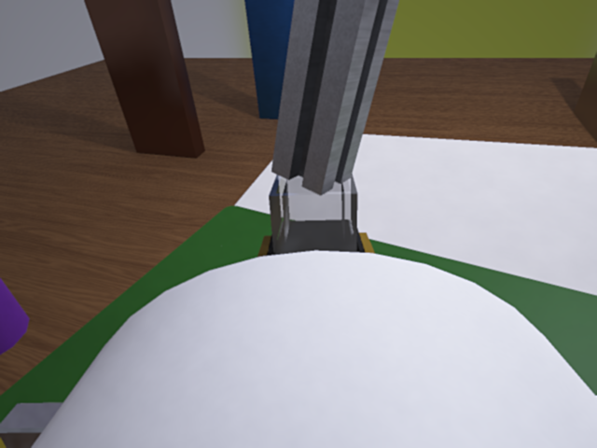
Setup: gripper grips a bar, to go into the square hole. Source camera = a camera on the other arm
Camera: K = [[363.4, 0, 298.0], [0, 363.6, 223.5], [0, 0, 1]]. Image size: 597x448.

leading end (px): (312, 175)
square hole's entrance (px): (313, 181)
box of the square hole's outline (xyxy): [281, 171, 344, 191]
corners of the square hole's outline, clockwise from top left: (286, 173), (341, 171), (344, 189), (281, 191)
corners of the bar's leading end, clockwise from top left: (271, 171), (304, 157), (350, 178), (320, 195)
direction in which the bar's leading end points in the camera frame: [-0.16, 0.82, 0.54]
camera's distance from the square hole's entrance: 13.0 cm
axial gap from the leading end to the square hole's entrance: 3 mm
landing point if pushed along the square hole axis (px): (312, 184)
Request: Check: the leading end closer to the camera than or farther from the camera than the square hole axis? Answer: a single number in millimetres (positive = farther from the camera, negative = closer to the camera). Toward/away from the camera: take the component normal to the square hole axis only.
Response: -3
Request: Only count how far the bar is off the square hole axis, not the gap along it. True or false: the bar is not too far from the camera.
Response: True
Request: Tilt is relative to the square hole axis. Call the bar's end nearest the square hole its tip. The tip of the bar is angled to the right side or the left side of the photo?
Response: It is angled to the left side.
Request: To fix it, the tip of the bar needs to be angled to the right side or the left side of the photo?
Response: It needs to be angled to the right side.
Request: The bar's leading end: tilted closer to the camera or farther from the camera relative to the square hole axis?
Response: farther
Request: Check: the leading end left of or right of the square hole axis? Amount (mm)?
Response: 0 mm
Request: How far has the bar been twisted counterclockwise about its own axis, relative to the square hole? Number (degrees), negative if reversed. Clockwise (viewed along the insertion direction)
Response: -32
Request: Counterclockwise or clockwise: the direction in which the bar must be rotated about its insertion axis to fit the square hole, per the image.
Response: counterclockwise
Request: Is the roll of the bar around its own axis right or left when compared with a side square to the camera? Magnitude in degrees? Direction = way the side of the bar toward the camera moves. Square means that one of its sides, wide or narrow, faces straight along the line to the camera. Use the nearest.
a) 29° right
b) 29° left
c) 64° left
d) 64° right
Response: b
